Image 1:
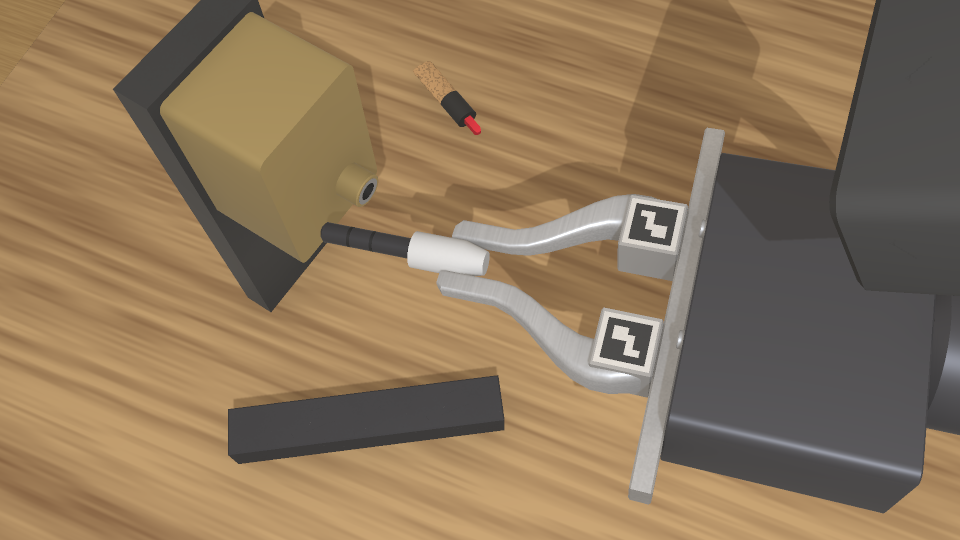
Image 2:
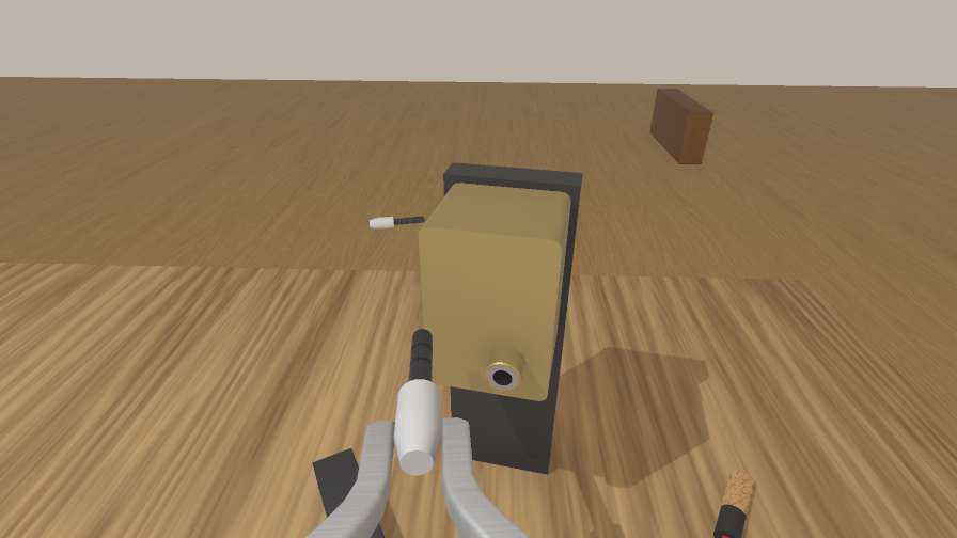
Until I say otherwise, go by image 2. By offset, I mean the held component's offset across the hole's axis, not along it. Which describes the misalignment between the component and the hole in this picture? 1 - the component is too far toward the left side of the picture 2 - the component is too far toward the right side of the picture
1
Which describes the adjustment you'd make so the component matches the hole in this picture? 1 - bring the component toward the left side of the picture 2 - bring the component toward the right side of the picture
2
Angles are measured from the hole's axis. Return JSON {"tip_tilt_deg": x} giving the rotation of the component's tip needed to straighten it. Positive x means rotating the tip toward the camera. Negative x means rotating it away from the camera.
{"tip_tilt_deg": 12}
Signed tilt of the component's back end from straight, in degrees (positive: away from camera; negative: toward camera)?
-12°
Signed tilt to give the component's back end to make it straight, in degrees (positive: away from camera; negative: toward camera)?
+12°
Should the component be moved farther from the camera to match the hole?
Yes
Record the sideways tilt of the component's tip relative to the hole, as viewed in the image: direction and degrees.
Left, 15°
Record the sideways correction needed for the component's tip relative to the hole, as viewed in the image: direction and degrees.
Right, 15°
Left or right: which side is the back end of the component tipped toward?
Right
